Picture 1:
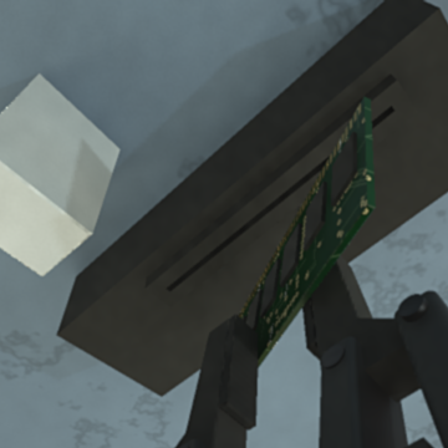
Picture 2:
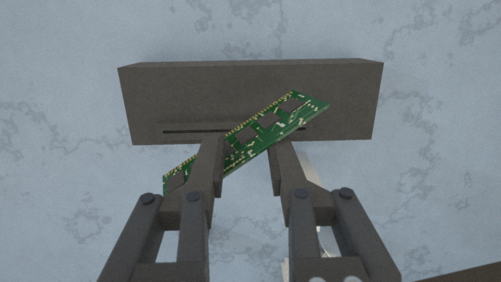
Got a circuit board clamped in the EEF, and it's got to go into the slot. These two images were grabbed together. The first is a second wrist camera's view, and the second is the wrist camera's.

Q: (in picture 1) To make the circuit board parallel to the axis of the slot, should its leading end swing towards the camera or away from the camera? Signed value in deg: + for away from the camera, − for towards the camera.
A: +8.3
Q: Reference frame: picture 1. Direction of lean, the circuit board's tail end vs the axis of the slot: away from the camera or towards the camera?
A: Away
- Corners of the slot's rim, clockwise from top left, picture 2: (165, 130), (302, 127), (302, 130), (166, 133)
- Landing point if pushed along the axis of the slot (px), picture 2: (230, 125)
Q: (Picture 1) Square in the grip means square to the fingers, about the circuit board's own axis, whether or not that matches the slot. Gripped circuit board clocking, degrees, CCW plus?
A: +28.4°
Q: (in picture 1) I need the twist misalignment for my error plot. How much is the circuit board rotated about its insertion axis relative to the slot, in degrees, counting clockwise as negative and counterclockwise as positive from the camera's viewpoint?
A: 28.4°
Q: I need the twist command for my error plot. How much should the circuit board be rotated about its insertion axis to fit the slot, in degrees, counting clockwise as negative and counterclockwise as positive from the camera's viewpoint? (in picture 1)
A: -28.4°
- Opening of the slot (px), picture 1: (270, 207)
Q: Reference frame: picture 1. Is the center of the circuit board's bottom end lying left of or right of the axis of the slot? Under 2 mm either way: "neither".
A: Right
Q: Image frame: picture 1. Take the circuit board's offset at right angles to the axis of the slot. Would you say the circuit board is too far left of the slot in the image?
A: No
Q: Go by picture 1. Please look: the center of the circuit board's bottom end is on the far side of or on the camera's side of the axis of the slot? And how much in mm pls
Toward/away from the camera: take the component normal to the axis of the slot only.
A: Far side, 1.9 mm
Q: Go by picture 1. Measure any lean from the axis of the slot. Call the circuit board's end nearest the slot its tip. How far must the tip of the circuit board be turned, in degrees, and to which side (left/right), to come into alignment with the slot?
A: 14.3 degrees, left
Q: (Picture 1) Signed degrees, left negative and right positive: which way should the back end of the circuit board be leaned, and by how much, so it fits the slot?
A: +14.3°
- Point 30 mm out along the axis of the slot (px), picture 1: (282, 263)
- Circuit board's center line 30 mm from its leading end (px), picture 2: (244, 152)
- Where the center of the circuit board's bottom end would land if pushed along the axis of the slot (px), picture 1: (283, 210)
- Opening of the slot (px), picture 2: (234, 130)
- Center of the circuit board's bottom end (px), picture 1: (288, 232)
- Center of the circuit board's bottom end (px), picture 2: (229, 132)
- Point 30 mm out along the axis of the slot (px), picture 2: (232, 150)
